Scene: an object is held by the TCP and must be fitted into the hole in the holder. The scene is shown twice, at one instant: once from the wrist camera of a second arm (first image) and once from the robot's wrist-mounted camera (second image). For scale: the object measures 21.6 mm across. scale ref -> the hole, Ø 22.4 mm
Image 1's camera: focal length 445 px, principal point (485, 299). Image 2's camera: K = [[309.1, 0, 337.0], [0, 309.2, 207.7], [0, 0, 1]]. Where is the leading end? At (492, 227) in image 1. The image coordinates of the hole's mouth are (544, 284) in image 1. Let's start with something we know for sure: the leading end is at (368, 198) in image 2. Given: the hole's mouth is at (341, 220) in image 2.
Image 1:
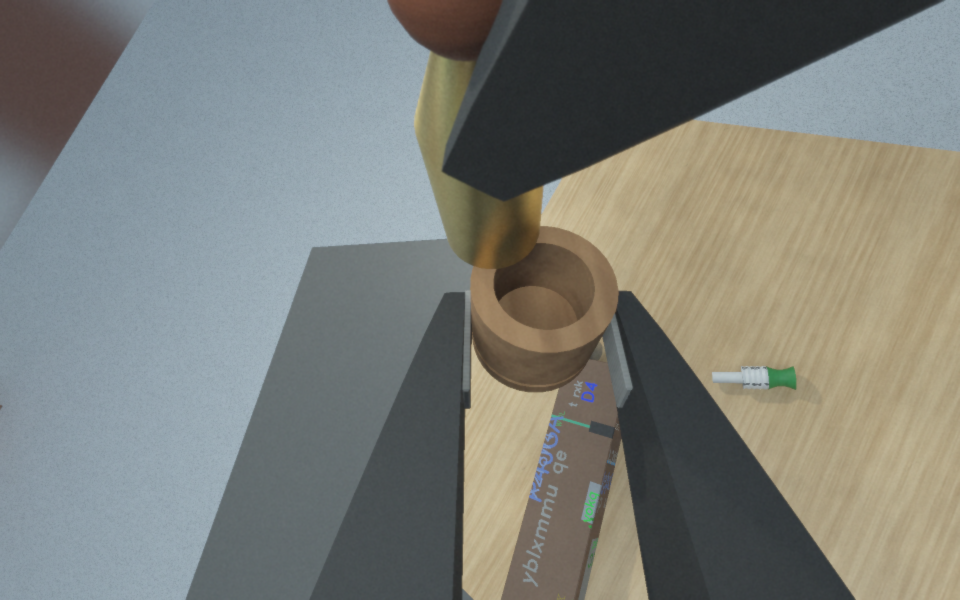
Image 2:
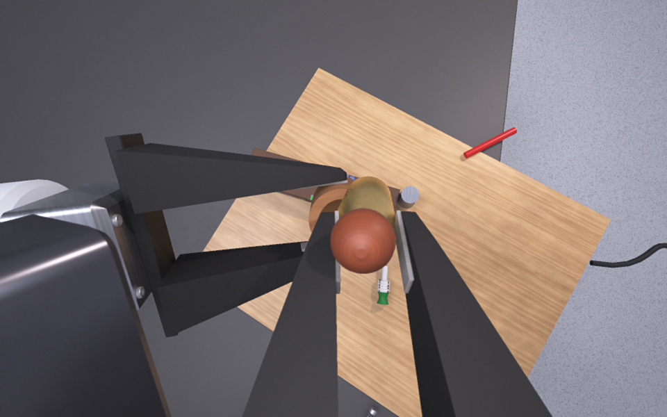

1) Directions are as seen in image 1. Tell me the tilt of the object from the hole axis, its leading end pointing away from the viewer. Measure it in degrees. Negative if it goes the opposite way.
+8

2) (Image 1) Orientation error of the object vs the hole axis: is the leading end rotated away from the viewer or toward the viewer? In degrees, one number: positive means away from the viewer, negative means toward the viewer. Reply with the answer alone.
+8

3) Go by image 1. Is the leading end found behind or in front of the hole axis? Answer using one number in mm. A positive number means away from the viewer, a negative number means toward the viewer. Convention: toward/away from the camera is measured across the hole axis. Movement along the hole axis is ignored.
+12

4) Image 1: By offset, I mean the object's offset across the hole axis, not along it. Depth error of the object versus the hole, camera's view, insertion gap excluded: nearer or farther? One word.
farther

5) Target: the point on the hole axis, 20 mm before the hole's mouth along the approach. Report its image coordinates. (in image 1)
(557, 226)

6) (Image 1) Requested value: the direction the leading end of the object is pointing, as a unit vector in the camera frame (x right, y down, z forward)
[0.07, 0.37, 0.93]

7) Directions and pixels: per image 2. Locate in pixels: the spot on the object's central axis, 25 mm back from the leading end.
(366, 212)

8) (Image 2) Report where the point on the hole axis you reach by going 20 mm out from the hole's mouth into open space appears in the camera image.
(343, 237)

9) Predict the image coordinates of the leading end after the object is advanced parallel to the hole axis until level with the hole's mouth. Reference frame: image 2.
(367, 196)

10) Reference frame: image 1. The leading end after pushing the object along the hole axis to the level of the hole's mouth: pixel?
(492, 235)
